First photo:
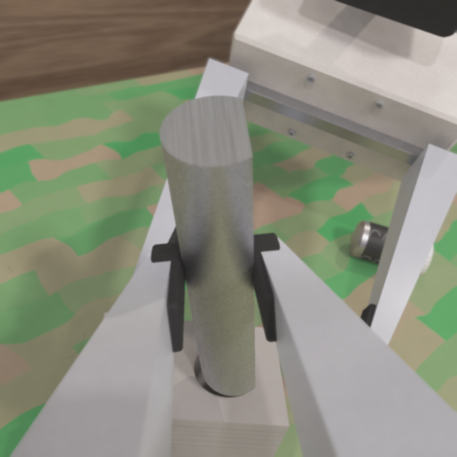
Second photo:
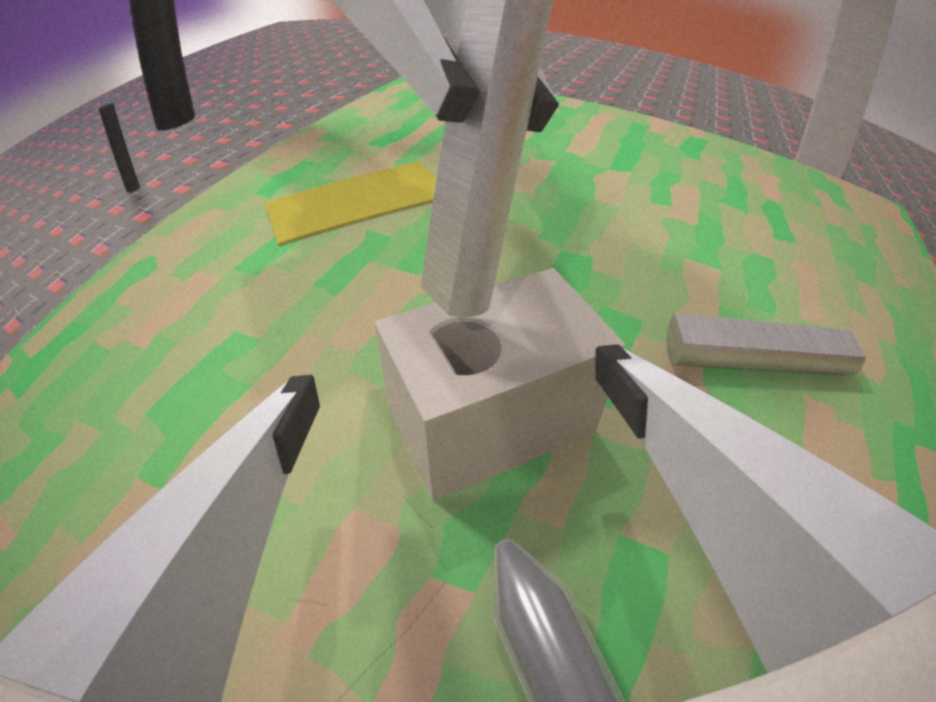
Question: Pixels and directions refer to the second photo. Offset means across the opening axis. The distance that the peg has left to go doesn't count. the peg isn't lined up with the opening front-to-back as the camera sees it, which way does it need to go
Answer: forward, toward the camera
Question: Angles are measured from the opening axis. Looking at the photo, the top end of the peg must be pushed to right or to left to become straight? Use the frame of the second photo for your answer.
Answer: left
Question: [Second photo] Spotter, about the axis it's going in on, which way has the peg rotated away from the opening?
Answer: Counterclockwise
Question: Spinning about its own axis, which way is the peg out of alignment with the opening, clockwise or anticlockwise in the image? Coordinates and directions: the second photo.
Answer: It's out anticlockwise.
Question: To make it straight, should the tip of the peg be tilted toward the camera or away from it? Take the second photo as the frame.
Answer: The tip should be tilted 15° away from the camera.
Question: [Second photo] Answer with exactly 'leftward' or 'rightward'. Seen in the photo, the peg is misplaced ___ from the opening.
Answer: leftward
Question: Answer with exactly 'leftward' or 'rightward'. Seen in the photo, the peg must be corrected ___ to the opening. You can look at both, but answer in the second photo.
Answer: rightward
